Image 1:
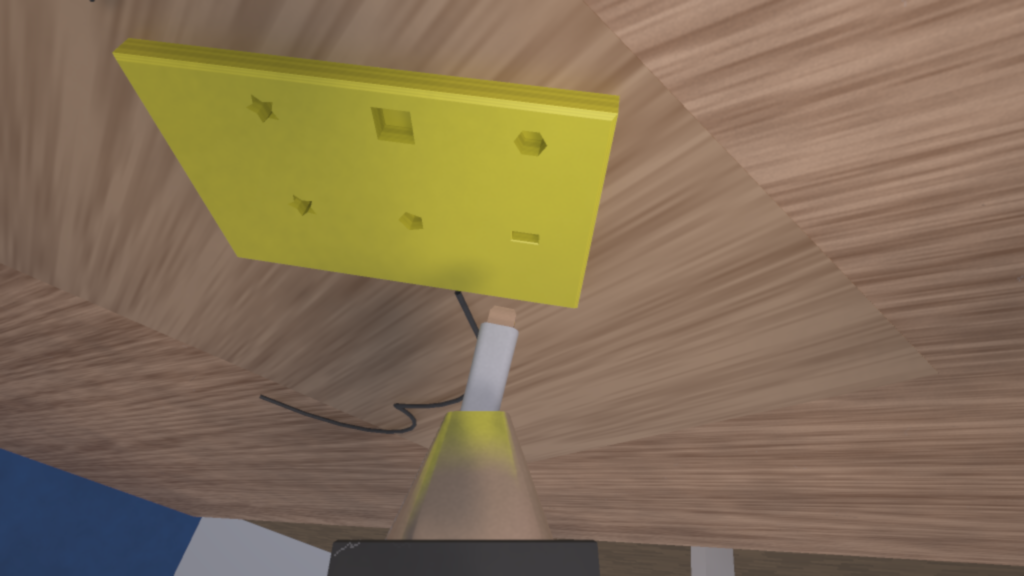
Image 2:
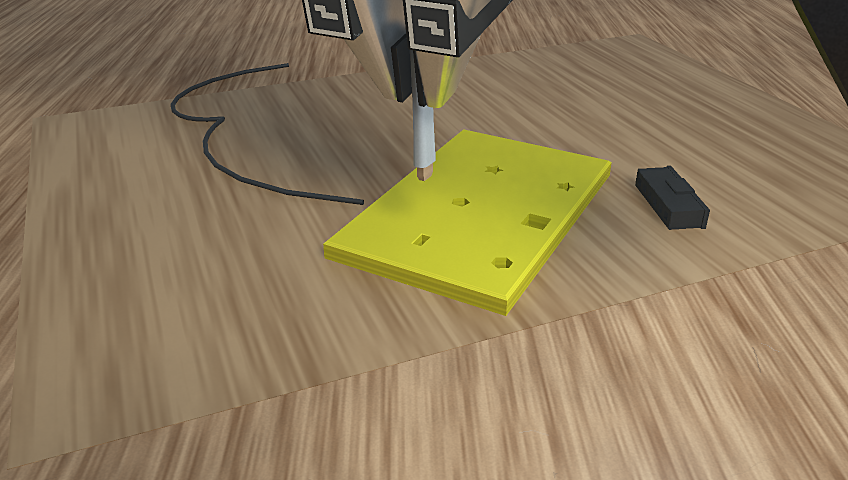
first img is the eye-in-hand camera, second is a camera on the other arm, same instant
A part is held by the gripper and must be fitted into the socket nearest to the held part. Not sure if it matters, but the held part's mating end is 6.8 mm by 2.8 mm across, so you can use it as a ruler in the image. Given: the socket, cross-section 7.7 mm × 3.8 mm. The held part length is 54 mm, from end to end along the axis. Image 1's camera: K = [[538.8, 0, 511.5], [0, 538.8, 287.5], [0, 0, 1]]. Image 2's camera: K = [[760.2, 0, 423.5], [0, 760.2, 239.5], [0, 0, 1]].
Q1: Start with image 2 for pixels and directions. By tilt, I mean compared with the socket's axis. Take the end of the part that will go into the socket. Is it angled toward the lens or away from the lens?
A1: Toward the lens

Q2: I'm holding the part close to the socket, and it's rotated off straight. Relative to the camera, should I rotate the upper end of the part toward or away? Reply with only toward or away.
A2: toward

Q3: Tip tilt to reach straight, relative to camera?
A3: 3° away from the camera.

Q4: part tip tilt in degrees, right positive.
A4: 2

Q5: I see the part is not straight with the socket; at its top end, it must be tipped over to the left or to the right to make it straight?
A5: It must be tipped to the right.

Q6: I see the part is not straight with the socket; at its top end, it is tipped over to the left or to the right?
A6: It is tipped to the left.

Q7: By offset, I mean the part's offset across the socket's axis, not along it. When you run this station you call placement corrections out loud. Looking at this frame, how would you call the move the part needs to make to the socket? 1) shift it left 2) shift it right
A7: 1
